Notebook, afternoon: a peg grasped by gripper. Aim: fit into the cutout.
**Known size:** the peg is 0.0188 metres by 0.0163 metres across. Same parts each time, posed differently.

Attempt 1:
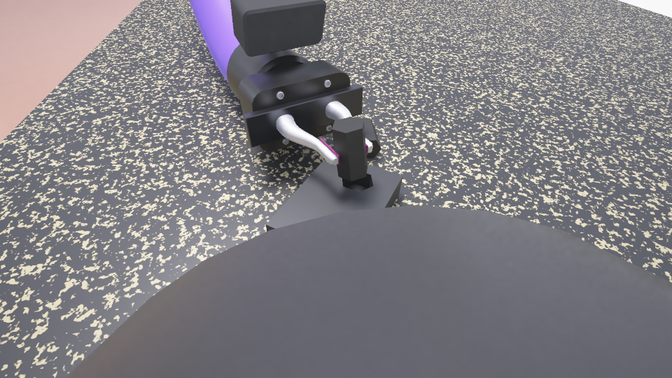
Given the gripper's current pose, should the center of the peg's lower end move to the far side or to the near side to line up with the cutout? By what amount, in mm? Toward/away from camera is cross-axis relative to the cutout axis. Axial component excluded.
Far side, 6.6 mm

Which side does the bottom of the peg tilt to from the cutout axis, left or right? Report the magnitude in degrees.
Right, 9°

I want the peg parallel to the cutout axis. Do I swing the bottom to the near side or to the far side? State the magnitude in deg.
Far side, 3°

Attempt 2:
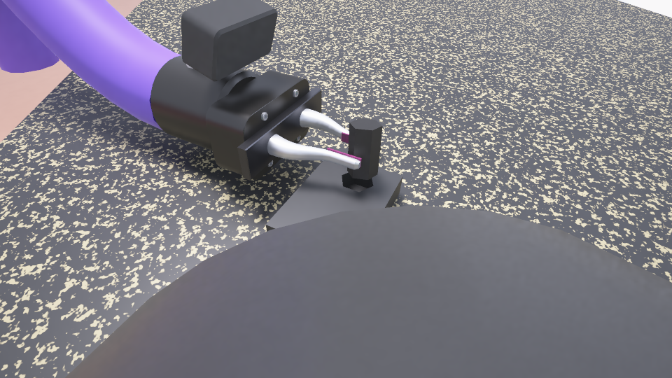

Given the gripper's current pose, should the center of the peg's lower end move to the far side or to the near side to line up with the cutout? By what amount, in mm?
Far side, 1.1 mm

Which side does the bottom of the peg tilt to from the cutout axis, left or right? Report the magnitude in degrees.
Right, 2°

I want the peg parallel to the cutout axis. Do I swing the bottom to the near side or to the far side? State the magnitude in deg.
Far side, 9°

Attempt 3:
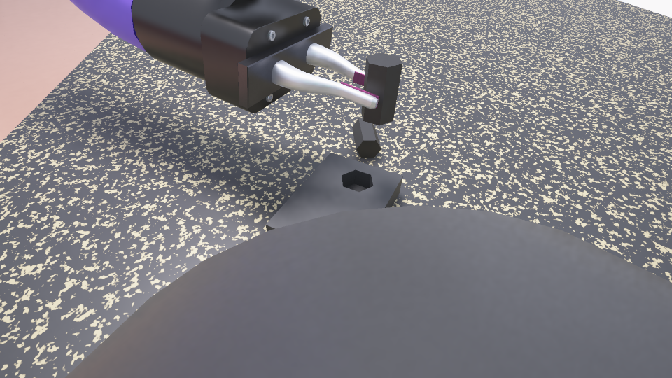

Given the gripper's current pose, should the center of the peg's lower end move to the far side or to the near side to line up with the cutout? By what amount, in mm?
Near side, 3.3 mm

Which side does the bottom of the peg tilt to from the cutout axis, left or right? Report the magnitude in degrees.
0°

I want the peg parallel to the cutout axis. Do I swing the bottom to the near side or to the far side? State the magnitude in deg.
0°

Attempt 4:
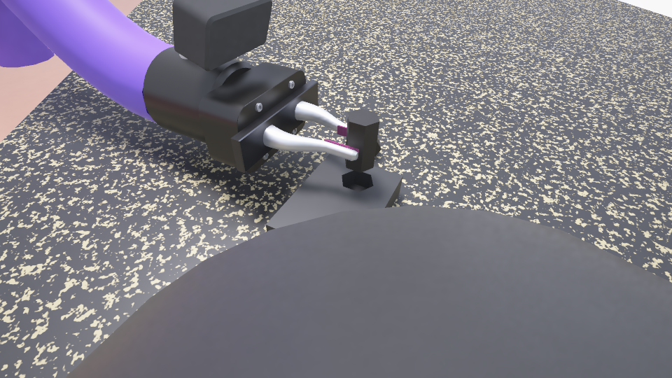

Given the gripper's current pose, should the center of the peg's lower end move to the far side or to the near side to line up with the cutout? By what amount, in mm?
0.0 mm

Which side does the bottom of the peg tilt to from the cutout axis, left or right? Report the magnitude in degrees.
0°

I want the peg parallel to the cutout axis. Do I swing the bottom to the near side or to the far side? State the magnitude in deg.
0°

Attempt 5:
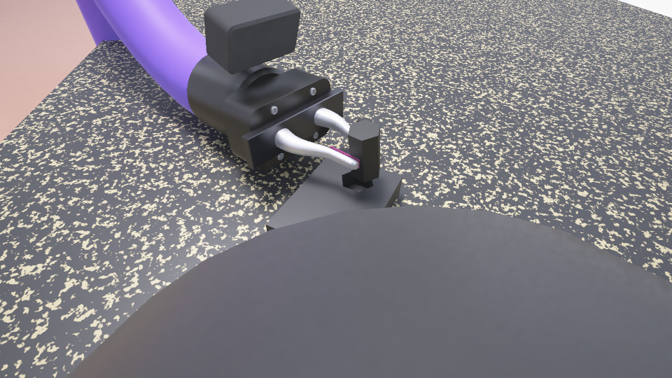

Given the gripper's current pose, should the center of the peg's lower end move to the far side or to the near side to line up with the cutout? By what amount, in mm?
Far side, 1.4 mm

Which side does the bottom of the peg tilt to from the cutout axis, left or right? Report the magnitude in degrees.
Right, 7°

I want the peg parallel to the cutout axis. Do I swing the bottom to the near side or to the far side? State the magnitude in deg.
Near side, 6°

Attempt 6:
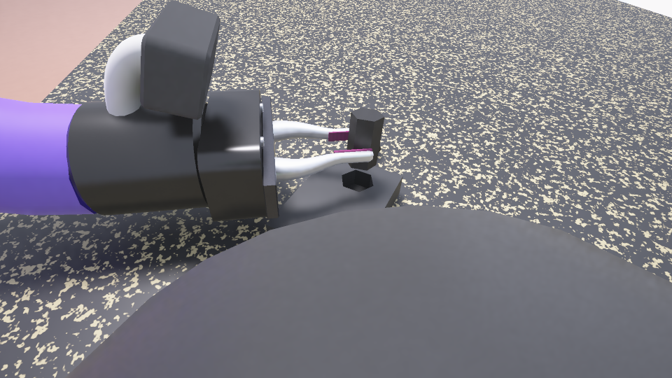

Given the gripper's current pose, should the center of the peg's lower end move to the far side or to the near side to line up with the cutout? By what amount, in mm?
Near side, 1.5 mm

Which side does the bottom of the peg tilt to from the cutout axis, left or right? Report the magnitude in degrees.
Left, 2°

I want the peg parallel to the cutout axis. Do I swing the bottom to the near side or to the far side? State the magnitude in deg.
Far side, 6°

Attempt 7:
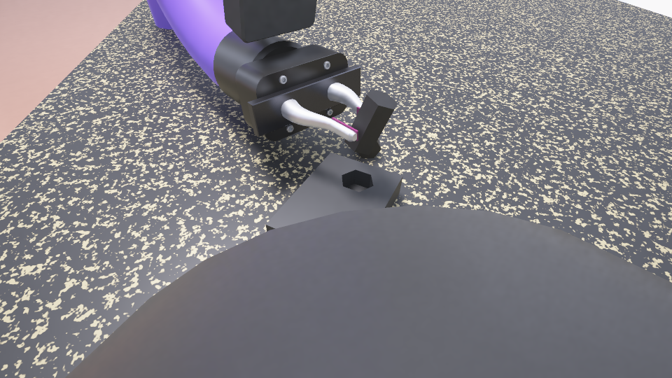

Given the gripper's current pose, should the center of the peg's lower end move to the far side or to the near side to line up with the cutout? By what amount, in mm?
Near side, 2.0 mm

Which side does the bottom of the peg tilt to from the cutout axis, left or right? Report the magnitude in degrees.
Left, 19°

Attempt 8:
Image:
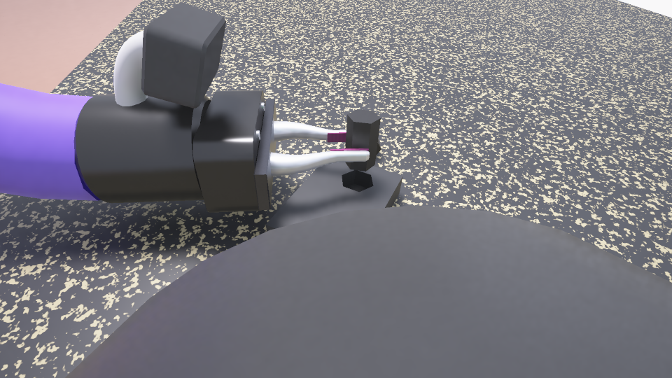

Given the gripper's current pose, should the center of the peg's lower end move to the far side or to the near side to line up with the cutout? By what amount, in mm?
Near side, 2.9 mm

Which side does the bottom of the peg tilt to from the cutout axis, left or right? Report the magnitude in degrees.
0°

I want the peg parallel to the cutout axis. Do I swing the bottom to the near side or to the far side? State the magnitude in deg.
Far side, 4°
